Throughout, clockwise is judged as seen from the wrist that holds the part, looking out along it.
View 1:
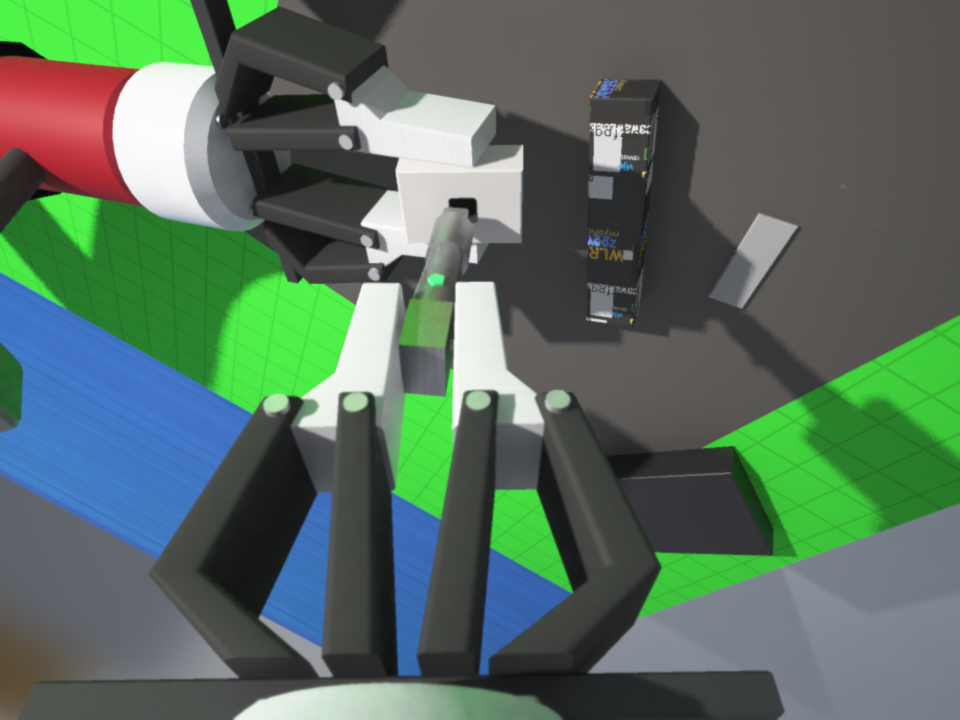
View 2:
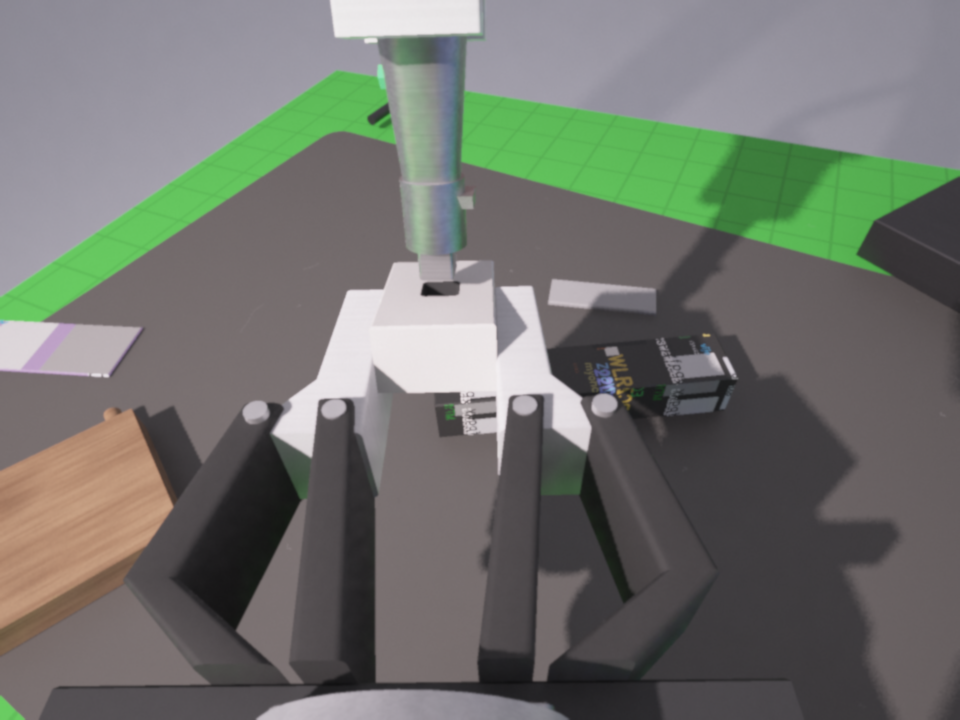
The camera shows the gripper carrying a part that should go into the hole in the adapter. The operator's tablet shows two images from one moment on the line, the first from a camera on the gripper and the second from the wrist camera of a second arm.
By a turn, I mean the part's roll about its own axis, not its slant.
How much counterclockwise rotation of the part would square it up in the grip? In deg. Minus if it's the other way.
2
